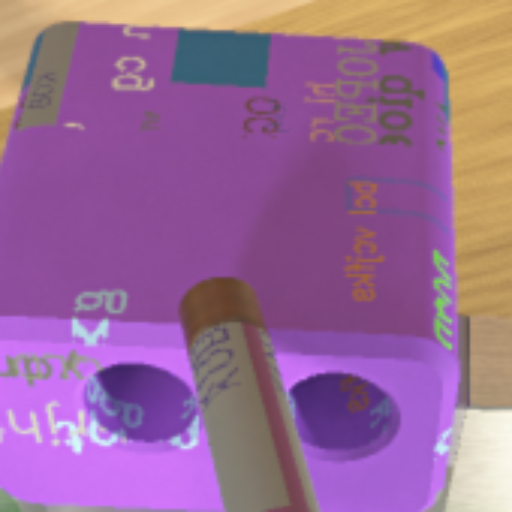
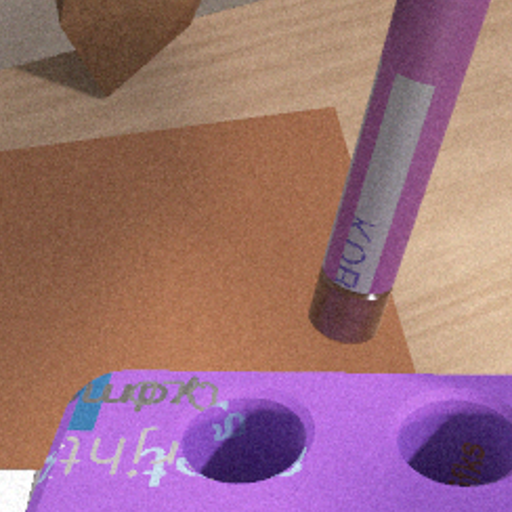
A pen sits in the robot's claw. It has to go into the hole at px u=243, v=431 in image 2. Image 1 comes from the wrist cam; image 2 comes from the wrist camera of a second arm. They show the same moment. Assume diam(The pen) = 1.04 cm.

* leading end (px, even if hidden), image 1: [218, 304]
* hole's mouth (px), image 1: [139, 409]
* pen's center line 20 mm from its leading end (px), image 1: [247, 415]
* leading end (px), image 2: [341, 326]
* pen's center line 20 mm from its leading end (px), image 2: [378, 206]
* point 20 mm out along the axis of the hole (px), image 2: [231, 303]
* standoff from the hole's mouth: 1 mm
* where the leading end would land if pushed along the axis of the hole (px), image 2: [341, 332]
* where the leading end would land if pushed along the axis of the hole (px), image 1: [218, 298]
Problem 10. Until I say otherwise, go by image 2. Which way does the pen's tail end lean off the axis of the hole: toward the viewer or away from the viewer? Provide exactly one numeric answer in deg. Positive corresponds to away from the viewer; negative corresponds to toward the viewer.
0
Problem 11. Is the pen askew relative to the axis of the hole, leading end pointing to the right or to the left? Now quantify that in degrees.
14° left
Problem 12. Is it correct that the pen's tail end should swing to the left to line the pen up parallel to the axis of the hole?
yes
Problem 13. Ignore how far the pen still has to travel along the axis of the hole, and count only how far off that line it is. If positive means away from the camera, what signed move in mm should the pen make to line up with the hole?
-20 mm
